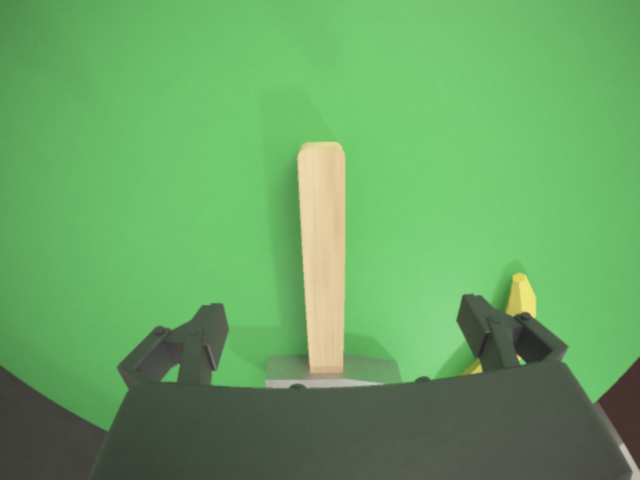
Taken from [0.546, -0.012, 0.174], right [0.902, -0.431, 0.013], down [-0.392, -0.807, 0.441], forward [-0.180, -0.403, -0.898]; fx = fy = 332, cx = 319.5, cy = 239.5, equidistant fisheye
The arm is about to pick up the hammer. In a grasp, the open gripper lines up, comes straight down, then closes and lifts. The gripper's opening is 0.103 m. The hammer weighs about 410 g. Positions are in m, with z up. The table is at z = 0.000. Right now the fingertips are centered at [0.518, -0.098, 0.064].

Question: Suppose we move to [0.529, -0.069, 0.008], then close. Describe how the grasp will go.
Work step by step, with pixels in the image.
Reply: Open fingertips: [237, 205] and [426, 200]
Their height above the table: 0.008 m
Way in: clear.
The fingers overlap it by 0.010 m from their tips.
Width at the pads: 0.022 m
Once gripped, the pads press on it head-on.
Weight: about 410 g
Center of mass: [322, 370], 0.124 m horizontally from the middle of where it's gripped
That's more twist than the pads can resist.
Answer: It swings in the fingers, since they grip too far from its center of mass.
